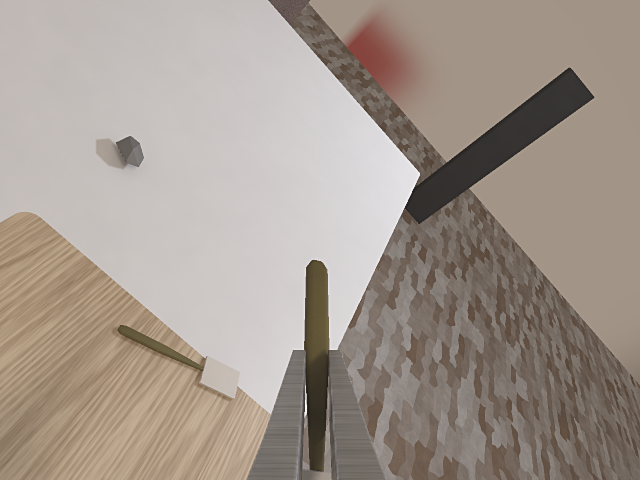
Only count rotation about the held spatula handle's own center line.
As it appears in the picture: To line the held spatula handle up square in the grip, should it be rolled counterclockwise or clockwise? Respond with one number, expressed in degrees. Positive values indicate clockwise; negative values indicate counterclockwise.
-17.6
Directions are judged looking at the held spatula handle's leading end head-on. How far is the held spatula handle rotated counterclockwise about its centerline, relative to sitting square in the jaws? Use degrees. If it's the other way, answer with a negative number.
17.6
